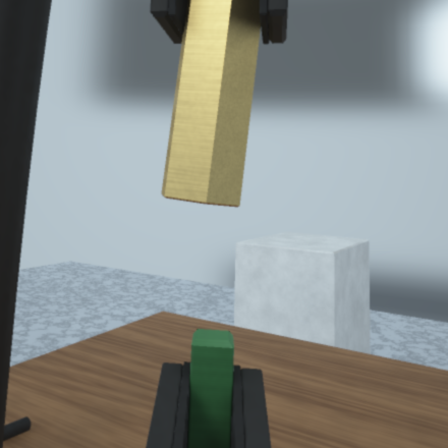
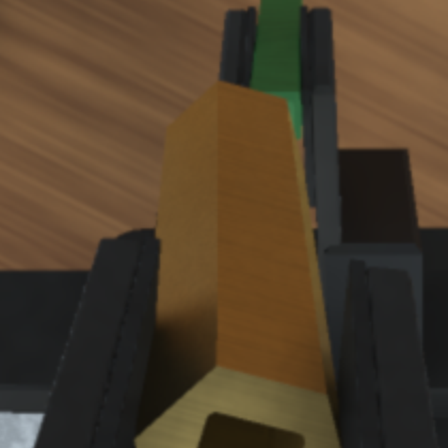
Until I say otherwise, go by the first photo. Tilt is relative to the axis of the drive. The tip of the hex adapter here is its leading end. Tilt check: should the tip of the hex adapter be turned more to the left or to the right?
right

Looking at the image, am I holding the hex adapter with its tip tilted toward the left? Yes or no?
Yes

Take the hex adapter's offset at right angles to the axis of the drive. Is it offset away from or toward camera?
Away

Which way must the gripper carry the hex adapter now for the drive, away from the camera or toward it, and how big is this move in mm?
Toward the camera, 7.6 mm.

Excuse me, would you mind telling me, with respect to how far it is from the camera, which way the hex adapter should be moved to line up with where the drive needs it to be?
Nearer the camera

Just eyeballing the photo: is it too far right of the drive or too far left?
It's too far left.

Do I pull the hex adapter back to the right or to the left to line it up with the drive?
right
